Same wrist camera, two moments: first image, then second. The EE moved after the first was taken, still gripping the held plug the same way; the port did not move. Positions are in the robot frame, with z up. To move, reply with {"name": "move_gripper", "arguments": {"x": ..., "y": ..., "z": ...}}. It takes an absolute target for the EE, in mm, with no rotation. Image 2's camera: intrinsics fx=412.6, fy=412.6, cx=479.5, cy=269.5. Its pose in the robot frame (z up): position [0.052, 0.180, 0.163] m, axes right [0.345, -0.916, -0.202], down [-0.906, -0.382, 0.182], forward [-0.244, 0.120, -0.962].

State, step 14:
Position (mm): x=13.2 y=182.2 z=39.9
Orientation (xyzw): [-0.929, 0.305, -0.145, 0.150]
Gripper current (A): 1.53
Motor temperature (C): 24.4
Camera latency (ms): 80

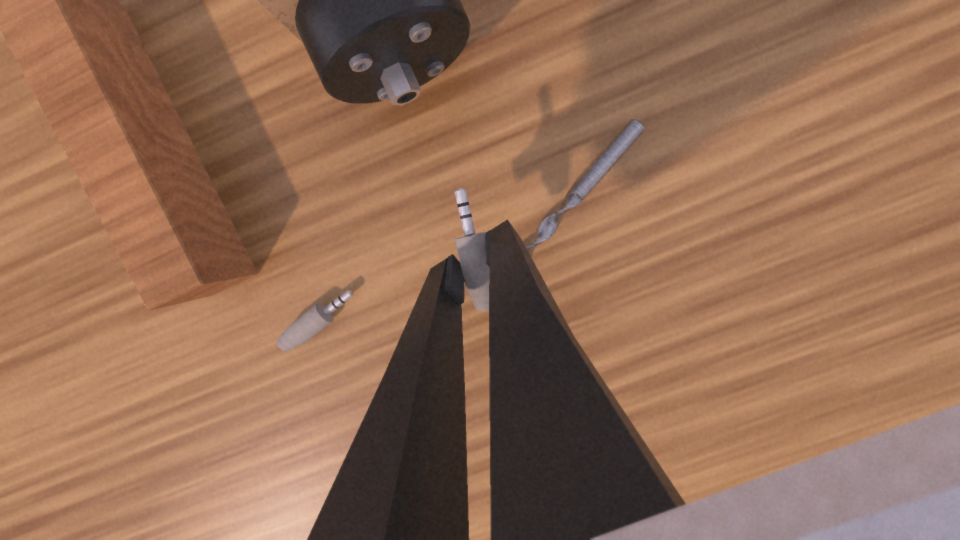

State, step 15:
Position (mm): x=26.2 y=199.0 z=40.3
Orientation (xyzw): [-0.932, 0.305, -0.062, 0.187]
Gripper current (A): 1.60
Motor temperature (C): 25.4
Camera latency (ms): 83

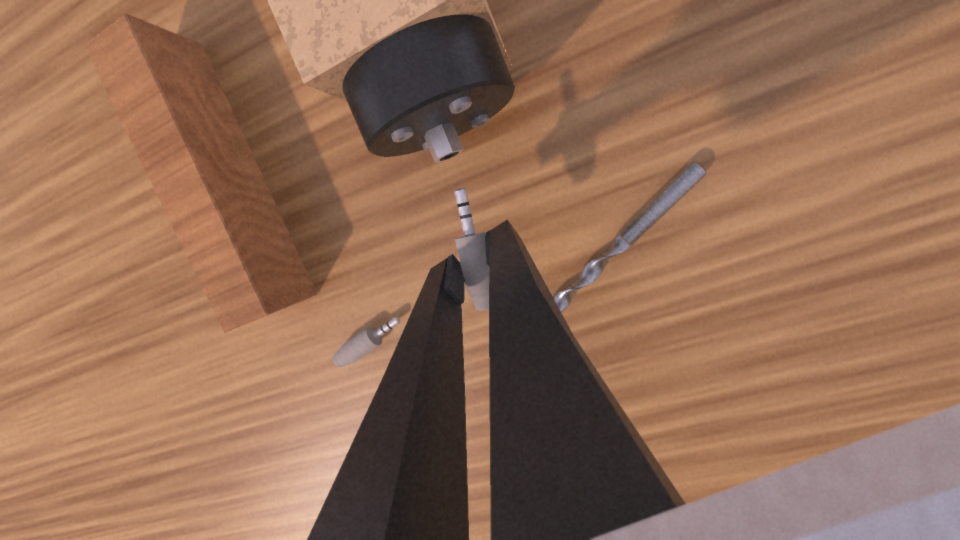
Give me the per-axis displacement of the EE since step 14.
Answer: x=13.0 y=16.8 z=0.4
